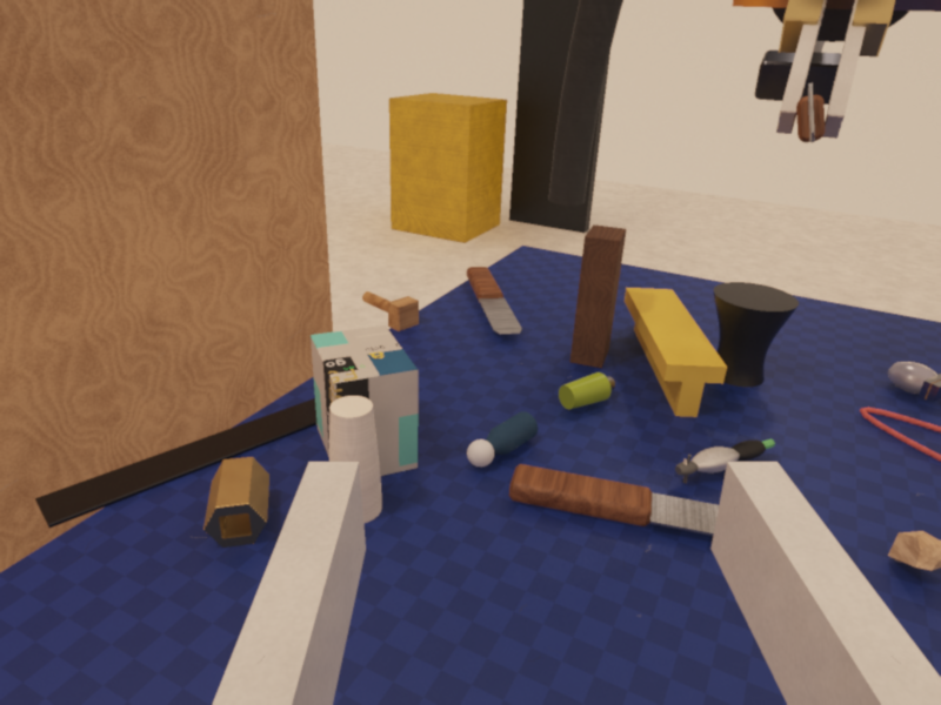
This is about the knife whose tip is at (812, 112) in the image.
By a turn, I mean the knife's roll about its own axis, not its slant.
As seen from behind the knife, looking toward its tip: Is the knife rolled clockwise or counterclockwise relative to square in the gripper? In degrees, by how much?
16.1° clockwise

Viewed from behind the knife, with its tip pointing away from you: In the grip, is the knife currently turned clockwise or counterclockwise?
clockwise

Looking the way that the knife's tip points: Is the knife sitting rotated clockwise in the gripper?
yes
